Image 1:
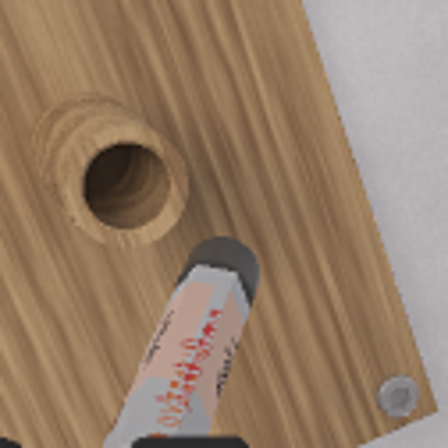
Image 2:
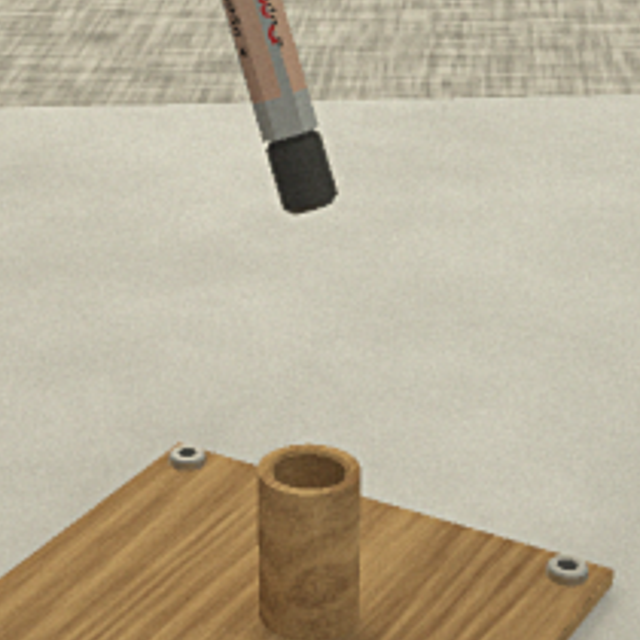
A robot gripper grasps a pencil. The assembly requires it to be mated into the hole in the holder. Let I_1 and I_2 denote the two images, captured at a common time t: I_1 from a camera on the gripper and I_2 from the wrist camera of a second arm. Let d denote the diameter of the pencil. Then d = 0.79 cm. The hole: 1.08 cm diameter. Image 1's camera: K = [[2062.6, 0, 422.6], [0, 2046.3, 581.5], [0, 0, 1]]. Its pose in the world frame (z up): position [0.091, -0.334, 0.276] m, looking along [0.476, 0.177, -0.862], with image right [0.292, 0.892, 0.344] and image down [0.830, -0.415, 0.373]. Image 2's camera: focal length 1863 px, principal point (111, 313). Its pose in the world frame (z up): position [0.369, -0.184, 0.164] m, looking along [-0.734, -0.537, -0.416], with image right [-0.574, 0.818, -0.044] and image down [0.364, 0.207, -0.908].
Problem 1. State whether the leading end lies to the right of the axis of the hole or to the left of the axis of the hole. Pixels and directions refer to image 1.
Right
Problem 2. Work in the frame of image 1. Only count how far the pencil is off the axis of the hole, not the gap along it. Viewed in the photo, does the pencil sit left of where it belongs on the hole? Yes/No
No
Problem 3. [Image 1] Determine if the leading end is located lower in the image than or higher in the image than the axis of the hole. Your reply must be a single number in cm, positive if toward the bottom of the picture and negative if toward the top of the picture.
0.03
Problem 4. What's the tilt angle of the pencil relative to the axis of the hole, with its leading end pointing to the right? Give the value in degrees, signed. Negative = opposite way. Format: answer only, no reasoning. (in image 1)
22
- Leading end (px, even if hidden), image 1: (223, 270)
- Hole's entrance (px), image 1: (127, 187)
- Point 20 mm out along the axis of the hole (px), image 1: (166, 223)
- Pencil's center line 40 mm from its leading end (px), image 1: (170, 402)
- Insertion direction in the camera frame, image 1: [-0.34, -0.37, 0.86]
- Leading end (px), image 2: (312, 208)
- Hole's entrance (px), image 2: (309, 468)
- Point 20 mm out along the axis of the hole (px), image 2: (309, 346)
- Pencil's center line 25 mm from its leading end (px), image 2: (260, 31)
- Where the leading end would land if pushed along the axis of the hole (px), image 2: (312, 471)
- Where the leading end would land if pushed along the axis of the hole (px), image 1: (135, 189)
